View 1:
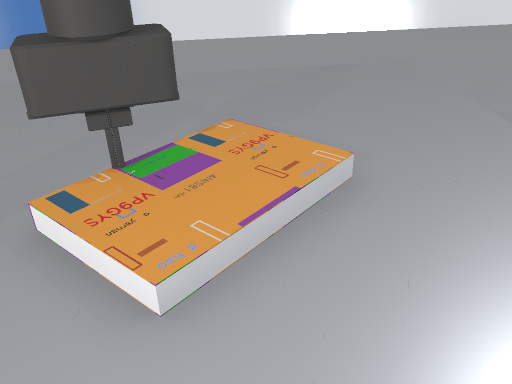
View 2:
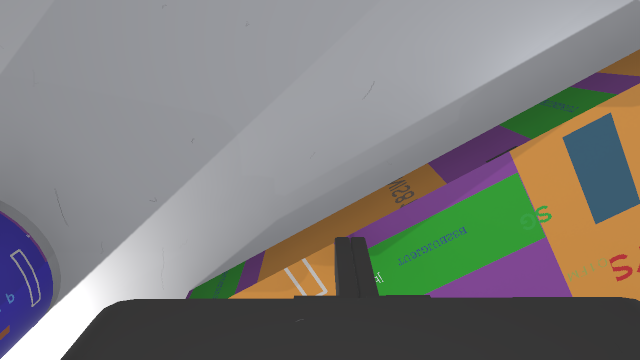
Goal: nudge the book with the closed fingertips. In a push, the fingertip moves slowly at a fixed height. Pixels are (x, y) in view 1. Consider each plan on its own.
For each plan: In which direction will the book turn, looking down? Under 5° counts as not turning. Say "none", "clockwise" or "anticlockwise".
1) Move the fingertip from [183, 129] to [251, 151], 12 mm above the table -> clockwise
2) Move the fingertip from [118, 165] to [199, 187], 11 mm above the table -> none
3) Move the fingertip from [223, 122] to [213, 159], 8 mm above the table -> clockwise
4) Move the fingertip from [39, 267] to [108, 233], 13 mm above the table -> none
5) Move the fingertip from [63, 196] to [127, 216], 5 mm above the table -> anticlockwise
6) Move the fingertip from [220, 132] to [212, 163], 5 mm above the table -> clockwise
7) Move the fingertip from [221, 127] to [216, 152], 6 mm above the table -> clockwise
